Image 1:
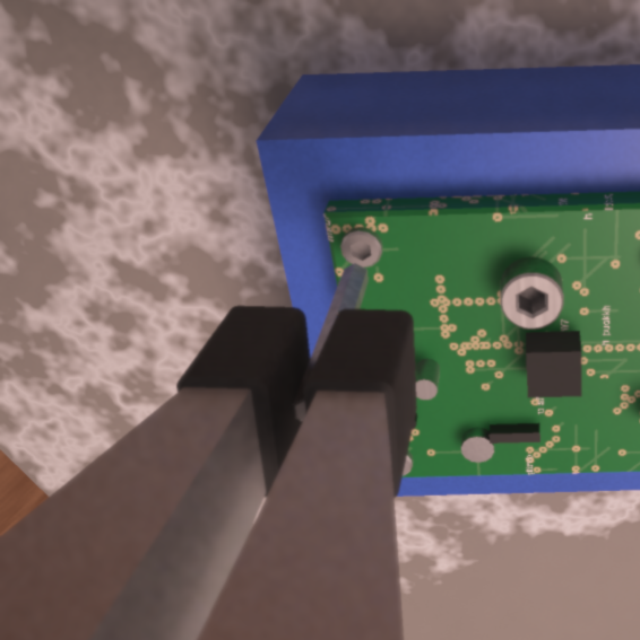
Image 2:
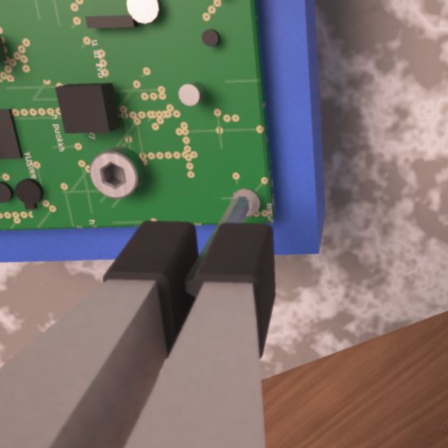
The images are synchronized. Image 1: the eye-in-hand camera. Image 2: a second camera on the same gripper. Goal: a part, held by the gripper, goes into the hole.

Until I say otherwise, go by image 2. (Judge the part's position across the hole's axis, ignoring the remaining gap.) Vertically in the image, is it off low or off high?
Low
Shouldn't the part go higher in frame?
Yes
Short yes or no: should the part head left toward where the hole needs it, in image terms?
Yes
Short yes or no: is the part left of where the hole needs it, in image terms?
No
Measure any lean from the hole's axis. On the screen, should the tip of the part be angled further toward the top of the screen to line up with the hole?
No
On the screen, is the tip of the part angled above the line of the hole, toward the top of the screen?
Yes
